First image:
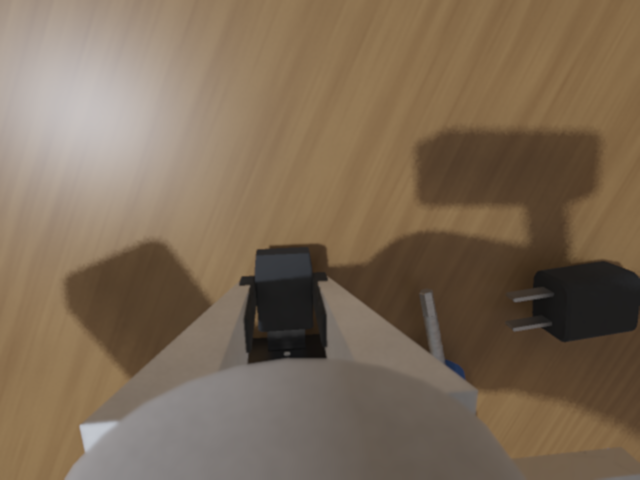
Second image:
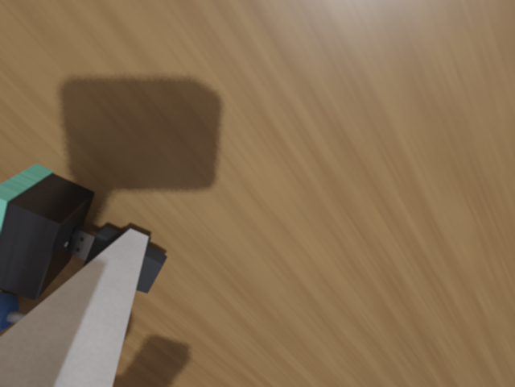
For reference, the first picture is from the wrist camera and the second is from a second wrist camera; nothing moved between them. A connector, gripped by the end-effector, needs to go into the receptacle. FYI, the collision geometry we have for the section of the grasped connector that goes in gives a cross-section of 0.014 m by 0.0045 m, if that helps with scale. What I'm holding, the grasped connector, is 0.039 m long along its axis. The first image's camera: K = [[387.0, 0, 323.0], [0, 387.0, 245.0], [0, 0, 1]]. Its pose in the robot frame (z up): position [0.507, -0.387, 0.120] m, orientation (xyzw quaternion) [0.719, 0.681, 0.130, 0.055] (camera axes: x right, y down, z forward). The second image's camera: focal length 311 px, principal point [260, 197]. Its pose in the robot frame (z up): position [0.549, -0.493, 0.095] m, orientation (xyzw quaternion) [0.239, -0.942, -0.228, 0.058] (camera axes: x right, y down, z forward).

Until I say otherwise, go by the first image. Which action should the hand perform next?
Swing the connector's tail end 3 degrees farther from the camera, pivoting on its tip. Then guide it straight in.
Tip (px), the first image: [286, 346]
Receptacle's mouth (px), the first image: [286, 346]
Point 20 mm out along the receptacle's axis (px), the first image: [284, 298]
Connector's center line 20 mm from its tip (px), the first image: [284, 299]
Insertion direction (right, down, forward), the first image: [0.02, 0.97, 0.26]
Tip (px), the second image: [73, 237]
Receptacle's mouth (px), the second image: [72, 236]
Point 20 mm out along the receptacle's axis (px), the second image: [118, 255]
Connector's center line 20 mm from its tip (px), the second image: [117, 257]
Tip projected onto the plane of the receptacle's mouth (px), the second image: [72, 236]
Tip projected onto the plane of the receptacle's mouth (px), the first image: [286, 347]
